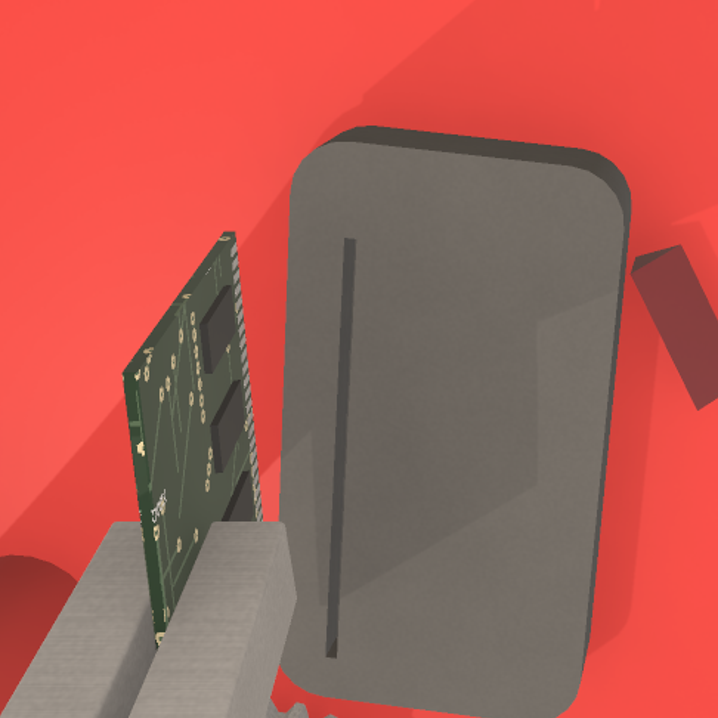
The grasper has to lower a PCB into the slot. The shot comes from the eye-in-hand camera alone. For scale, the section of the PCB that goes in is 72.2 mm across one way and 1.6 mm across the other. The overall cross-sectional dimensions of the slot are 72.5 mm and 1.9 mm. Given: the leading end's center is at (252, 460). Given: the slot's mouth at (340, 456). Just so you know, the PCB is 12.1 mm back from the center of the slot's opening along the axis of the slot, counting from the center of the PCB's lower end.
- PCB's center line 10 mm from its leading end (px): (238, 492)
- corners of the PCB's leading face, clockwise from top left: (225, 240), (236, 240), (276, 659), (266, 660)
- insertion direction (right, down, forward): [0.07, -0.23, 0.97]
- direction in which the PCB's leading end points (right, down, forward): [-0.09, -0.27, 0.96]
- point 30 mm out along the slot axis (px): (275, 548)
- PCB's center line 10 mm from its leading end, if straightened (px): (226, 489)
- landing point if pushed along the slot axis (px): (279, 427)
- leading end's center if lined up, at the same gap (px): (316, 490)
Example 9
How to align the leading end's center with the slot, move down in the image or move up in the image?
down
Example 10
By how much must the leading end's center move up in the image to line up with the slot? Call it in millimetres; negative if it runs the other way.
-4.6
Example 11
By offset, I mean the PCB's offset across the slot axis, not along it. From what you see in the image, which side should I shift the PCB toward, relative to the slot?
The right
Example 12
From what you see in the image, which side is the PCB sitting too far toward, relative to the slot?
The left
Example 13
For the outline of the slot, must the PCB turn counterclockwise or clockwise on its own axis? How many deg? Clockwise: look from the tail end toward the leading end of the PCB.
6 deg clockwise
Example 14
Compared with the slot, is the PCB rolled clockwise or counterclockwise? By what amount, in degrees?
6 deg counterclockwise
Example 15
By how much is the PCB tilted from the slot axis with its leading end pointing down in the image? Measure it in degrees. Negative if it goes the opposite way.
-2
